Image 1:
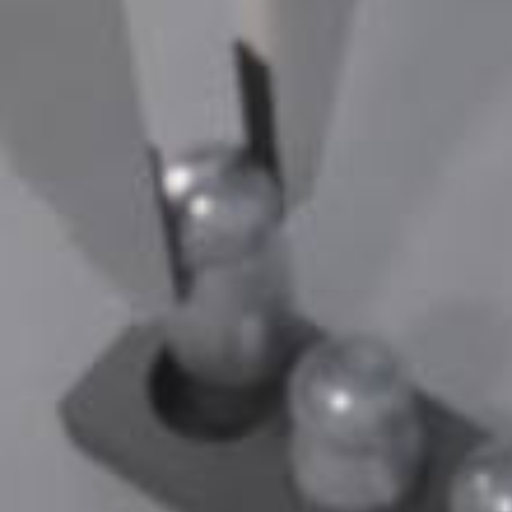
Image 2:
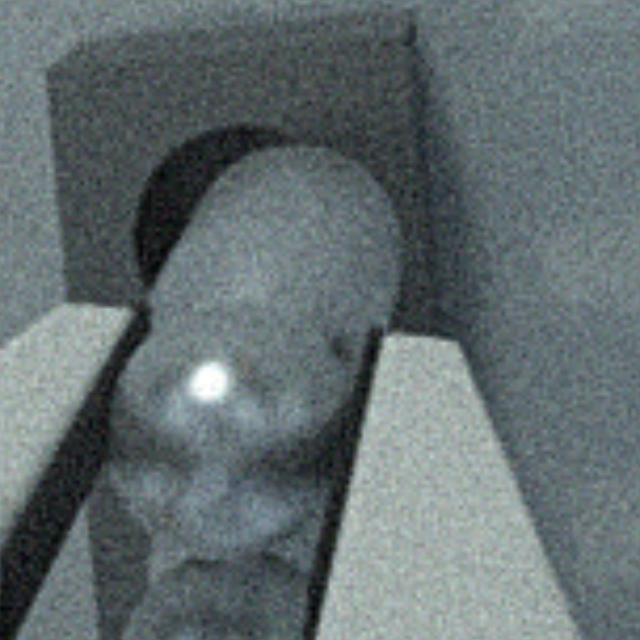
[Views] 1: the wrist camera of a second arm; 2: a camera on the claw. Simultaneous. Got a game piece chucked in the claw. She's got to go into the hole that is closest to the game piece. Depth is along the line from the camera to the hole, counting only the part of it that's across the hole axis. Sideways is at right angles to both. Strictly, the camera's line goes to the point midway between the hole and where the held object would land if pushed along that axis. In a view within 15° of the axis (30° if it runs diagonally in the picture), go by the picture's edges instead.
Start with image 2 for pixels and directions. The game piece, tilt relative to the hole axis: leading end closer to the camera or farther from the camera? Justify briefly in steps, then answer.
Leading end at [296, 249]
30 mm back along its center line: [236, 412]
If it were straight, that would be at [238, 392]
The difference has a component of 19.2 px farther from the camera
At about 15.75 px/mm, that's 19.2 / 15.75 = 1.2 mm
Its tail end leans asin(1.2 / 30) = 2° that way, so its leading end points closer to the camera
Final answer: closer
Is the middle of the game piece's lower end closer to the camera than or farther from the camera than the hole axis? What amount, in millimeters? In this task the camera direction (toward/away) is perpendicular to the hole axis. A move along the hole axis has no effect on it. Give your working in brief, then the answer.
Image 2: leading end at [296, 249], hole at [243, 235]
Image 1: leading end at [232, 330], hole at [214, 381]
Let g be the gap along the axis, d the offset away from image 2's camera, and s the offset to the right in image 2
s ≈ 4.4 mm
In image 2 it looks -0.9 mm out along the axis: 0.31 g + 0.95 d - 0.04 s = -0.9
In image 1 it looks 6.1 mm out along the axis: 0.48 g - 0.86 d + 0.16 s = 6.1
Solving: g = 6.2 mm, d = -2.8 mm
Final answer: closer, 2.8 mm
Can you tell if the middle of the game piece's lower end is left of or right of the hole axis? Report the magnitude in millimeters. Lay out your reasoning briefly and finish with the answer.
Leading end at [296, 249], hole at [243, 235]
Gap along the axis ≈ 6.2 mm
Pushed straight in, it lands at [305, 226]
Its miss has a component of 53.2 px right
Scale that way ≈ 12.13 px/mm
Offset = 53.2 / 12.13 = 4.4 mm
Final answer: right, 4.4 mm
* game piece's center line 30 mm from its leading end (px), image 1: [215, 213]
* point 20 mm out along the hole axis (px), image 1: [197, 307]
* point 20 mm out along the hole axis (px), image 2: [201, 317]
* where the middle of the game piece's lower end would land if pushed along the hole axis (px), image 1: [237, 352]
